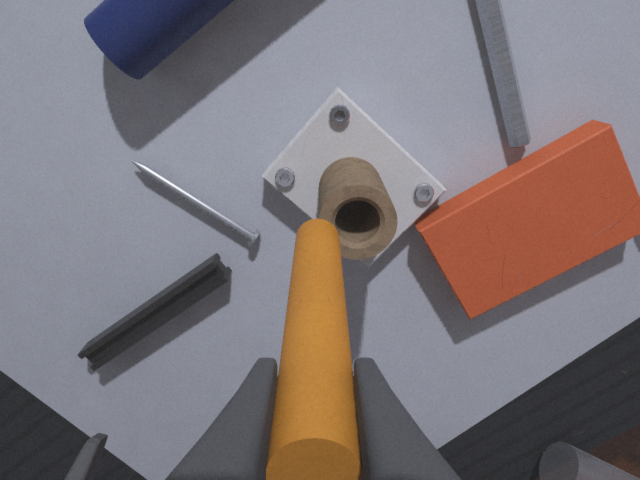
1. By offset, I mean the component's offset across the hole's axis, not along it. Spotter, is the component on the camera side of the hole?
No

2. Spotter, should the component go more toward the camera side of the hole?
Yes

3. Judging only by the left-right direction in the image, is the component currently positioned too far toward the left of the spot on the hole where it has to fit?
Yes

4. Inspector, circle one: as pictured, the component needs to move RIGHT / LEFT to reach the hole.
Right
